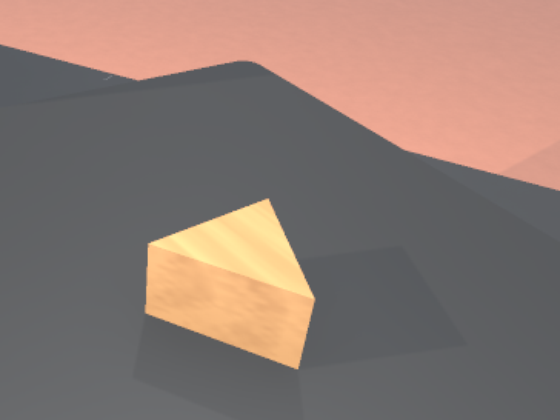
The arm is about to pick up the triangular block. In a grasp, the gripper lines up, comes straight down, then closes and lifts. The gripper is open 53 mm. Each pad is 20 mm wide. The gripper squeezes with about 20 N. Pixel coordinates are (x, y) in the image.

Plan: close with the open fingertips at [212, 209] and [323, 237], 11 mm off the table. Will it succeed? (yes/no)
no
